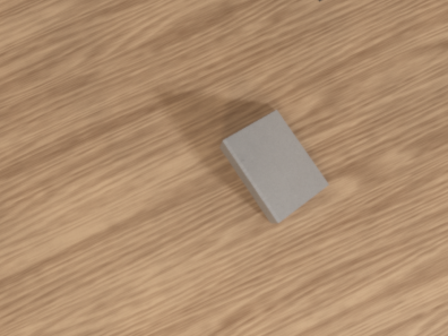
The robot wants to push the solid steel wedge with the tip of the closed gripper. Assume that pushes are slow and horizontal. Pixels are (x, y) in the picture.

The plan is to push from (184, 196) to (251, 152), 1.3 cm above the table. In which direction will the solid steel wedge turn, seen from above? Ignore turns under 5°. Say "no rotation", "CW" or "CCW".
CW
